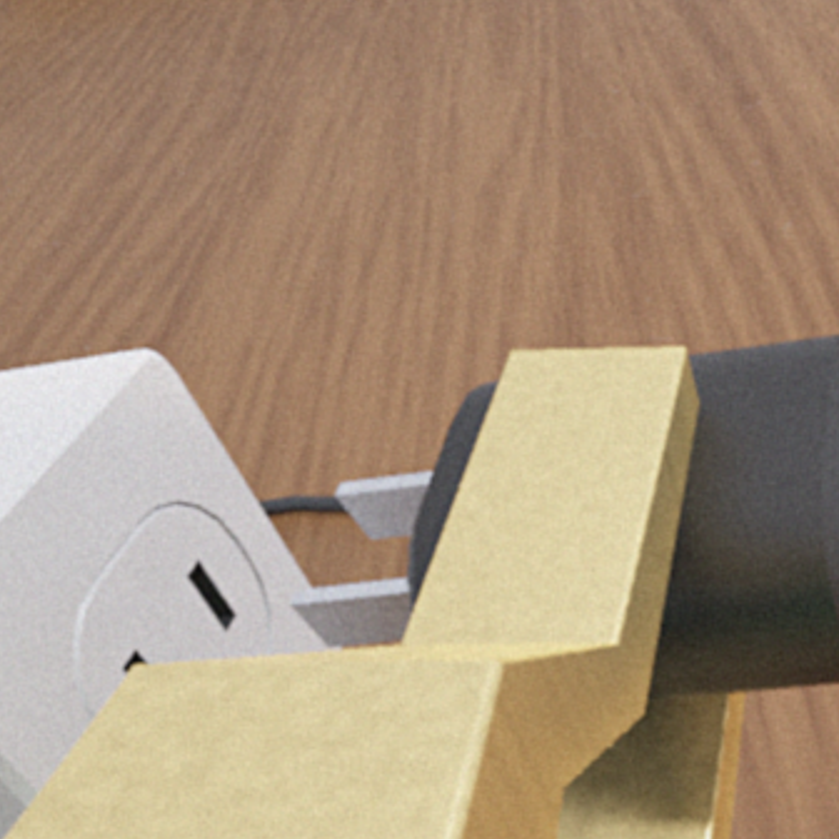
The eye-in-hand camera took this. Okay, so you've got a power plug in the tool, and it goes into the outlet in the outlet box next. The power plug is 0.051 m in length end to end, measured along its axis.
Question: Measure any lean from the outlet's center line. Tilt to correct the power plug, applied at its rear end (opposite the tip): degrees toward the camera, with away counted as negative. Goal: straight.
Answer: -2.4°
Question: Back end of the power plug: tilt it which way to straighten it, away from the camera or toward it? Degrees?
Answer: Away from the camera, 2.4°
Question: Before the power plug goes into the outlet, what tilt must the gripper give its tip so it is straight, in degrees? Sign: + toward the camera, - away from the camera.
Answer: +2.4°
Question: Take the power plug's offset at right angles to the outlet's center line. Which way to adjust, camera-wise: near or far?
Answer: Far.
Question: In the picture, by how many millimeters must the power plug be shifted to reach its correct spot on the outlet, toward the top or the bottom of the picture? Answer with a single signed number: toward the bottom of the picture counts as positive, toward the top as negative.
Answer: +5.1 mm
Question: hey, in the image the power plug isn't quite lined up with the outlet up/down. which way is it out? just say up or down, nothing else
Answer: up
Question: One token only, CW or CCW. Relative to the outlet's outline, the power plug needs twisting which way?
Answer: CW
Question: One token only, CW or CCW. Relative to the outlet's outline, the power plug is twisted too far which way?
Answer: CCW
